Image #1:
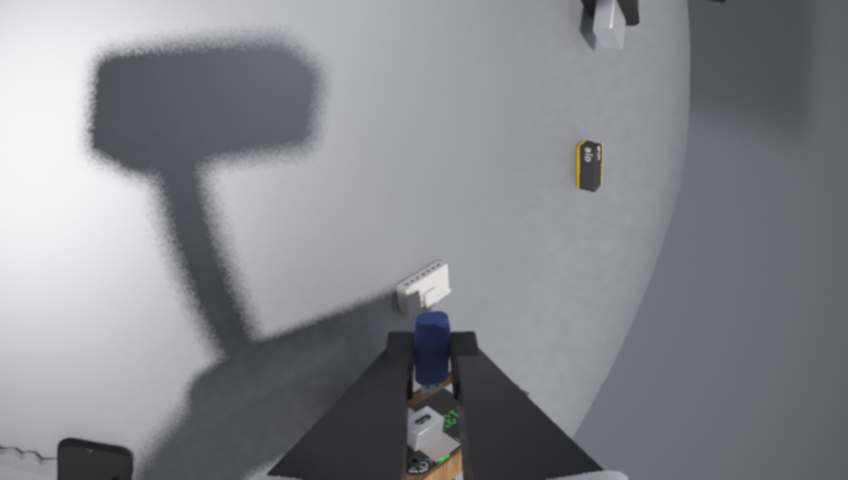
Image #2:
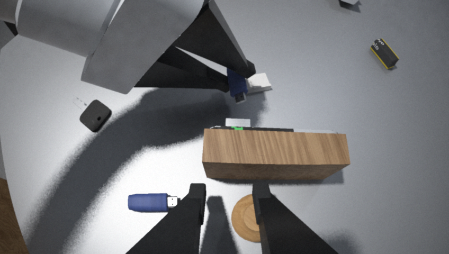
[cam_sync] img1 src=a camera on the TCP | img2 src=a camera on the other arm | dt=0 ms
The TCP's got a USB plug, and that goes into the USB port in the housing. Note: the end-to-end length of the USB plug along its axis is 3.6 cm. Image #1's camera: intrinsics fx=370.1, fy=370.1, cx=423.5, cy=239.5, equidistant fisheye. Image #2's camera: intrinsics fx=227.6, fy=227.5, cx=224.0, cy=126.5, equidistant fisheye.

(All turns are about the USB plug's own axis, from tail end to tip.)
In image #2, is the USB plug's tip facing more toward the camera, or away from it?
toward
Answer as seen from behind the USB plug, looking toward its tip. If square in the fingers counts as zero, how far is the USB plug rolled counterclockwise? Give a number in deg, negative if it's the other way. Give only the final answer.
16
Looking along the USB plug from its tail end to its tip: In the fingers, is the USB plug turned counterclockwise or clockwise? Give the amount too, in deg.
counterclockwise, 16°
